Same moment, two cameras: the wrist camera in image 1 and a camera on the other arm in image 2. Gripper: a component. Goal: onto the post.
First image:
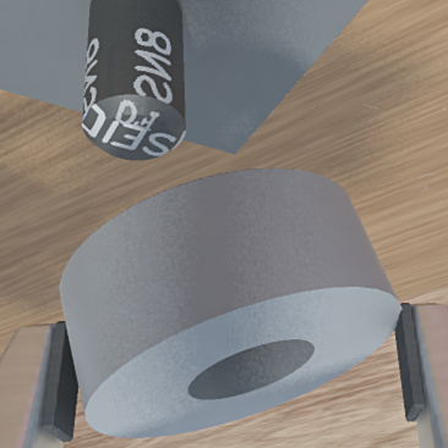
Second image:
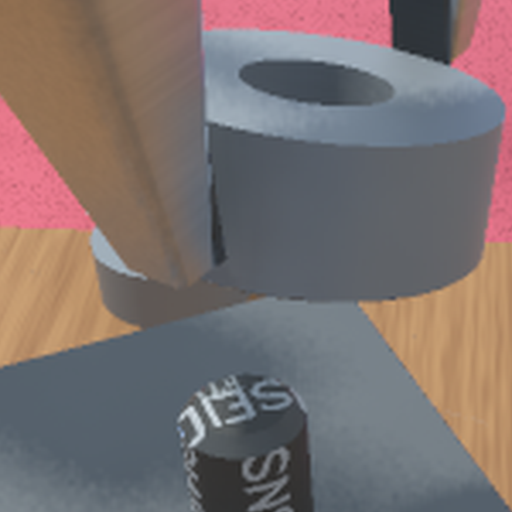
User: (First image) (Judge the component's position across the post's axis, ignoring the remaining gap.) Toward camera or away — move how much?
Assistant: 1.3 mm toward the camera.
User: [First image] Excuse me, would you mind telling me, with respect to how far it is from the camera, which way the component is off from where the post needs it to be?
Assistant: Too far from the camera
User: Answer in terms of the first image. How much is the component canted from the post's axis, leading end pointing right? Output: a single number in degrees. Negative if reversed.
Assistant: -13.7
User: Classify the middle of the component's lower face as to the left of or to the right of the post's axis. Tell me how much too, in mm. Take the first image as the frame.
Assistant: Right, 11.3 mm
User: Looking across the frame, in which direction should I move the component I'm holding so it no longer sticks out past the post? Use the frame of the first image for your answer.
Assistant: To the left.
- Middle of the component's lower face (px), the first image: [215, 261]
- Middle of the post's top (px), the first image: [134, 138]
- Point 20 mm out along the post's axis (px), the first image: [133, 253]
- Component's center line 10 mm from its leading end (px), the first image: [236, 322]
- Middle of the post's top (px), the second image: [241, 404]
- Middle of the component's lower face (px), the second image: [304, 226]
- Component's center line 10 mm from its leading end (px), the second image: [311, 144]
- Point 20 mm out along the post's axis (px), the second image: [225, 269]
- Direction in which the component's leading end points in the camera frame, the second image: [-0.16, 0.87, 0.46]
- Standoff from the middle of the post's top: 20.8 mm
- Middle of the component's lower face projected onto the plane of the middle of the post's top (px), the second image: [314, 364]
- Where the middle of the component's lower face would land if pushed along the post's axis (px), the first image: [209, 144]
